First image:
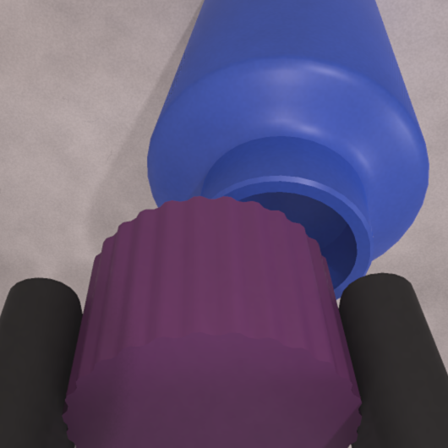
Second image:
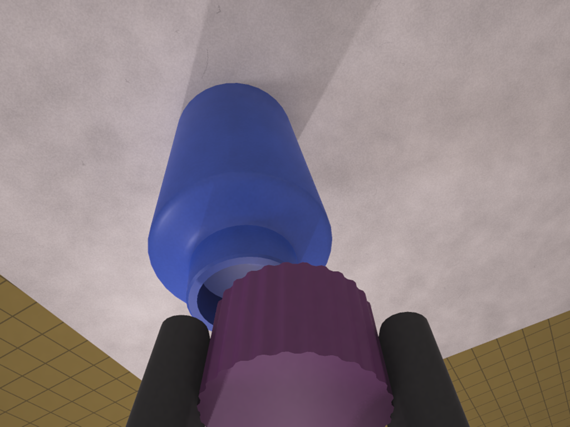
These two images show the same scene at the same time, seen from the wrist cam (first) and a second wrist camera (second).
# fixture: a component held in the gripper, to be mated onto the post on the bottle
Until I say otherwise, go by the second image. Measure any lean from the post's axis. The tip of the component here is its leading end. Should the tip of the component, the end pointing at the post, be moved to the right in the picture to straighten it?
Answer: No
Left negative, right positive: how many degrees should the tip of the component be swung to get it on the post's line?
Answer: -8°
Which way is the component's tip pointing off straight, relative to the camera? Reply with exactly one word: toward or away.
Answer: away
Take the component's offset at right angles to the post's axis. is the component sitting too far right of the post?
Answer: yes
